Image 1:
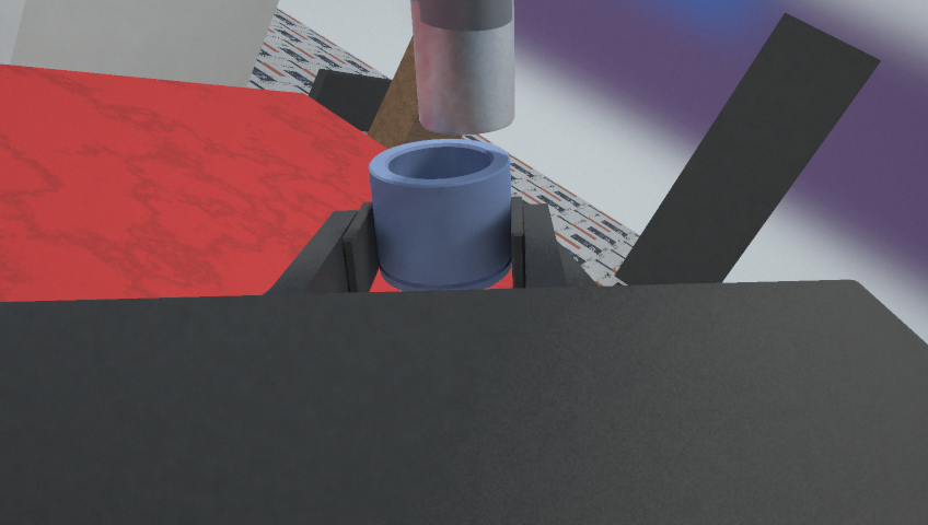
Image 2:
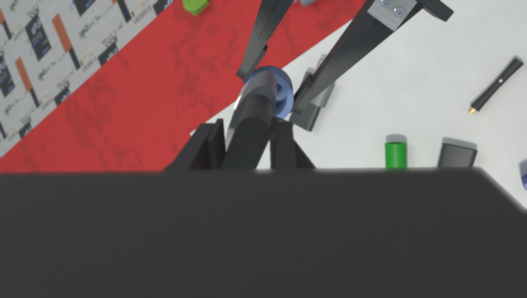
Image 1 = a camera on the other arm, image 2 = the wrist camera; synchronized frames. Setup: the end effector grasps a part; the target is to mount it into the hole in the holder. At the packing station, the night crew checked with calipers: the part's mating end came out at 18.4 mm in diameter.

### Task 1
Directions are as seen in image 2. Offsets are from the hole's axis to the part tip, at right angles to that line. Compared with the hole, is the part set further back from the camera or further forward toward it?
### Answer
Further forward

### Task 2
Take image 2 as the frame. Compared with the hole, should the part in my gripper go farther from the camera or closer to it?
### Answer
It should go farther from the camera.

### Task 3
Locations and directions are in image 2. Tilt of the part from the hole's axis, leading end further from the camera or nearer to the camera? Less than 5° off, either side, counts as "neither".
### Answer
neither

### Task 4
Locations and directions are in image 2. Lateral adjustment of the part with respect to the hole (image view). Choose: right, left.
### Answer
Right

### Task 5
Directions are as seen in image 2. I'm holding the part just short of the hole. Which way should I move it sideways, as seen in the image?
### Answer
Right.
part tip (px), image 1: (467, 121)
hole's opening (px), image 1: (439, 159)
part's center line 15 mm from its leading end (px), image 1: (463, 40)
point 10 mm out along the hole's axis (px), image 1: (436, 109)
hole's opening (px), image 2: (267, 99)
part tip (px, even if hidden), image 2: (257, 97)
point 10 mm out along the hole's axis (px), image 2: (266, 104)
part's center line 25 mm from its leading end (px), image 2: (253, 111)
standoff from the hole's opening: 7.5 mm
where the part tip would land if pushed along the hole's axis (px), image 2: (258, 94)
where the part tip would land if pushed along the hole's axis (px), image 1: (468, 158)

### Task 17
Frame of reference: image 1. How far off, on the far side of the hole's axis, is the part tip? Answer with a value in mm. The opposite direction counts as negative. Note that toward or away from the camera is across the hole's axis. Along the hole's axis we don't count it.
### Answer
-0.4
